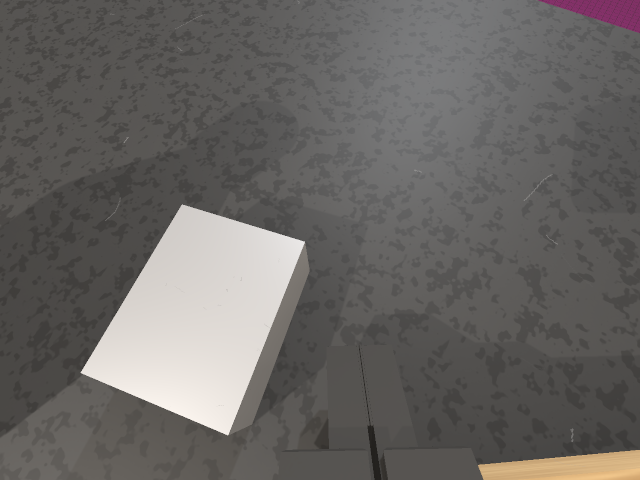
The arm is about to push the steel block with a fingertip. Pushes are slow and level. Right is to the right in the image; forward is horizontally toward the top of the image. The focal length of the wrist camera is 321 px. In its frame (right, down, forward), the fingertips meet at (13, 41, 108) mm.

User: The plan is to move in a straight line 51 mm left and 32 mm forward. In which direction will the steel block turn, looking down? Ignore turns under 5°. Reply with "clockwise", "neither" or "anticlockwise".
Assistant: anticlockwise

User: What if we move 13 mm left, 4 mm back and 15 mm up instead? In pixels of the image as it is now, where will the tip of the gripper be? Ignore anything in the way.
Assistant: (318, 373)
